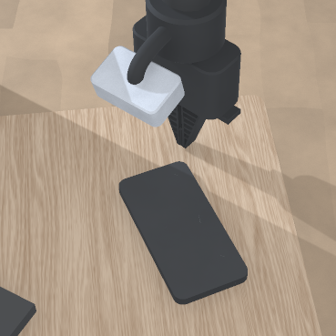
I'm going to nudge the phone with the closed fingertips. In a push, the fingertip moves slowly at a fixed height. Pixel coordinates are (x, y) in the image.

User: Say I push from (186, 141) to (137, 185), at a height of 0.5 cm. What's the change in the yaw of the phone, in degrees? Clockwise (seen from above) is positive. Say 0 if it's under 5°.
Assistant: -17
